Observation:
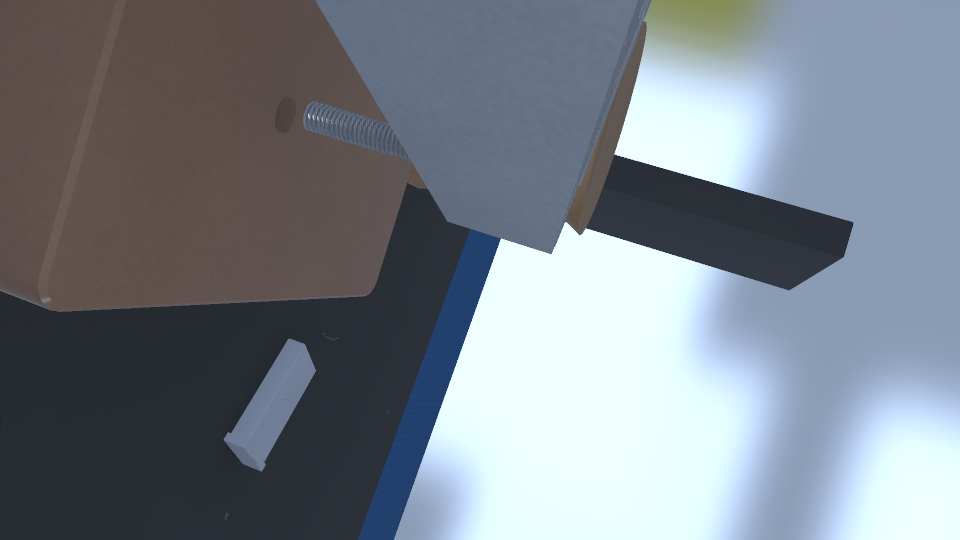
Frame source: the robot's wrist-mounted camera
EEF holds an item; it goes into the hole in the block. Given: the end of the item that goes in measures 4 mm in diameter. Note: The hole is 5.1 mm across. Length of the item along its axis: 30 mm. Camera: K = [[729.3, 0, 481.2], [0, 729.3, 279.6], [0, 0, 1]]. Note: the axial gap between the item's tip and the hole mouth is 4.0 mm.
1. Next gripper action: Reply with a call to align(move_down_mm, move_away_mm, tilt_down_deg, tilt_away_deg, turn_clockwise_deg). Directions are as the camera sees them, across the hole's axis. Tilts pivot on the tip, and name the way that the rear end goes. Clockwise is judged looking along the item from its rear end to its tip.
align(0.9, 1.0, 0, 0, 0)
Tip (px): [310, 115]
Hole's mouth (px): [285, 115]
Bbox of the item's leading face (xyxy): [302, 100, 318, 130]
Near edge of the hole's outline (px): [276, 112]
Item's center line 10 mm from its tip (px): [379, 136]
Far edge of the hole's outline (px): [294, 117]
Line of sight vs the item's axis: 63°
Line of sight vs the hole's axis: 61°
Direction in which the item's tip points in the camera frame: [-0.93, -0.31, 0.19]
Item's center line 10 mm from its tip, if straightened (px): [379, 136]
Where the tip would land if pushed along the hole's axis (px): [283, 107]
